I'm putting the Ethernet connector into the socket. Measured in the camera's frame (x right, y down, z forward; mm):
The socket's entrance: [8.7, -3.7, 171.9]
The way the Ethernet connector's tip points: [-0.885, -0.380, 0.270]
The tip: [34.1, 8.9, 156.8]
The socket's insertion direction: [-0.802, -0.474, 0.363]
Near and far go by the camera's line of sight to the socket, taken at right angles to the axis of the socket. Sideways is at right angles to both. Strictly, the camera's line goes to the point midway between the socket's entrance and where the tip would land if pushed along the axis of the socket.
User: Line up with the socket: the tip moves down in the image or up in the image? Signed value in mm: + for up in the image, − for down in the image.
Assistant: -2.3
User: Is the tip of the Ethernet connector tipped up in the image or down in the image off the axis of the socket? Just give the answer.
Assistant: down
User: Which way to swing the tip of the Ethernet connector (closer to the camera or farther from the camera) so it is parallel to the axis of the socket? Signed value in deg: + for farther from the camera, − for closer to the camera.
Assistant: 6
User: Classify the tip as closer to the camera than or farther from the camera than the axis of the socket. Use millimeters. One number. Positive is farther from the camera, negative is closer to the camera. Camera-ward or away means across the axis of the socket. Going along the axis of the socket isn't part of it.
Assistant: -3.7
